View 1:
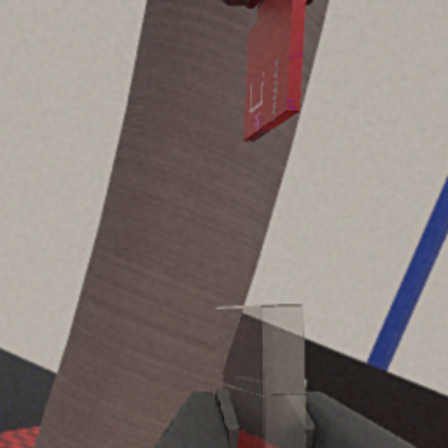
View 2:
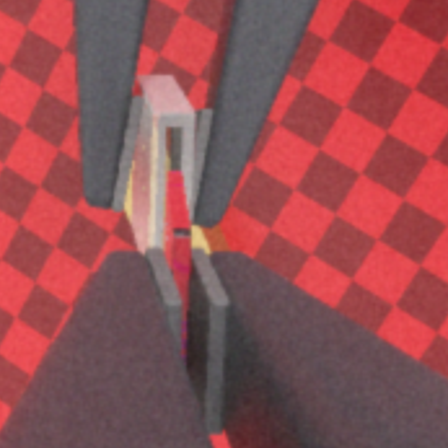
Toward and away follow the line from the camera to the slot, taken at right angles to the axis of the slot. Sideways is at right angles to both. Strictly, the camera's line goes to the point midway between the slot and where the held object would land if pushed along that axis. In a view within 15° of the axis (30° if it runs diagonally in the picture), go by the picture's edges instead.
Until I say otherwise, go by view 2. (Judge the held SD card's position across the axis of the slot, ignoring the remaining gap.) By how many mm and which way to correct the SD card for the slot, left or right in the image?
2.8 mm right

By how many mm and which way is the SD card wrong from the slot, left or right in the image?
2.8 mm left

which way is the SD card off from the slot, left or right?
left

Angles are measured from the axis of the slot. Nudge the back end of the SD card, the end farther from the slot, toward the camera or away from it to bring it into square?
Away from it

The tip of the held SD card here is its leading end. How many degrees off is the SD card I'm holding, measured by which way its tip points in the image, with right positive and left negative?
4°
